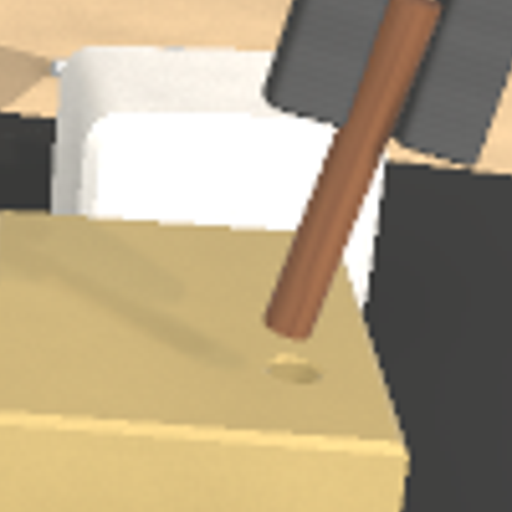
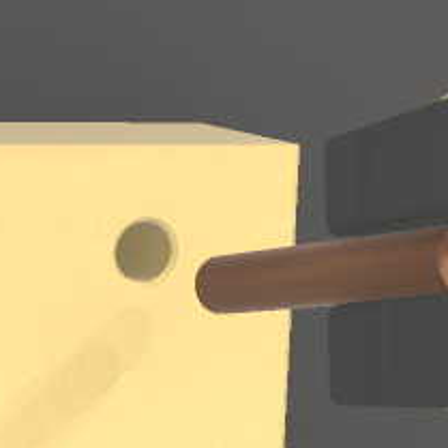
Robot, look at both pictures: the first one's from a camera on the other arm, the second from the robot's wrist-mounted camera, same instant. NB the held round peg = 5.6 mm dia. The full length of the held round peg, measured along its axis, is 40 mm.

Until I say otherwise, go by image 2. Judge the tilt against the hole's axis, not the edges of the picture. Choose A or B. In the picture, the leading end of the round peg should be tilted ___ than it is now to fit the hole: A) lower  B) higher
B
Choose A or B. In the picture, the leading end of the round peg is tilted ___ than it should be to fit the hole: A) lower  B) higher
A
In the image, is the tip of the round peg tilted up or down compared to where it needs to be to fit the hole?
down
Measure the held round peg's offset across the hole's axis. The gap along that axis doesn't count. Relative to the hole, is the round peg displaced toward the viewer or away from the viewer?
Away from the viewer
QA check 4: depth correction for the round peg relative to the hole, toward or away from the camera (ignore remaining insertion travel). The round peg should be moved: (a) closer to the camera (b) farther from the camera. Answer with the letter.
a
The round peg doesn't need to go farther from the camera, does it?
No, it doesn't.
